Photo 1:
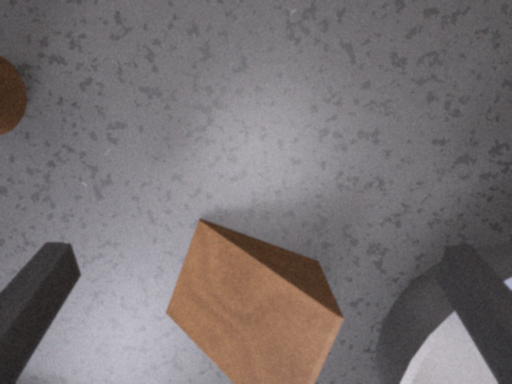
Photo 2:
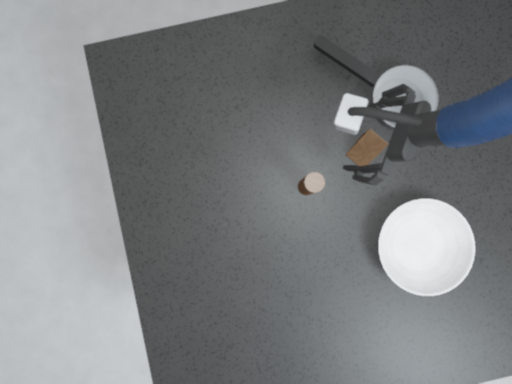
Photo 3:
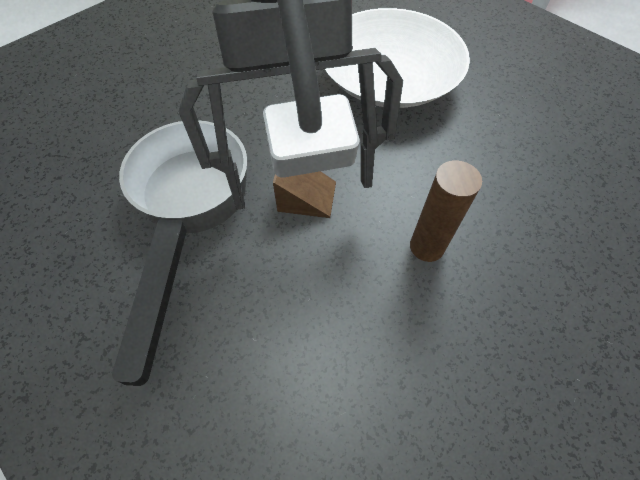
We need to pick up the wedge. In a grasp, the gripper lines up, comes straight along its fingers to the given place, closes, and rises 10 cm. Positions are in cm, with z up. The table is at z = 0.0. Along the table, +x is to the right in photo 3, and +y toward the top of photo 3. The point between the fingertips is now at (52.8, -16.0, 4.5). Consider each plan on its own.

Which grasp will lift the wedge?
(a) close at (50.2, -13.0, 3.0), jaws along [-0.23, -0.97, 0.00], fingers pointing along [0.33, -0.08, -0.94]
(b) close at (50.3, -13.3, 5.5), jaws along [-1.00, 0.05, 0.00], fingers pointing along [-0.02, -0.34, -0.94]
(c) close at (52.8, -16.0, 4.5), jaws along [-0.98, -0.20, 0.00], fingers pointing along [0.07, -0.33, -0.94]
(a)

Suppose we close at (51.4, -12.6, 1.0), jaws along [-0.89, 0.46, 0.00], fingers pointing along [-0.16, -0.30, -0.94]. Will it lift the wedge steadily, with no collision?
No
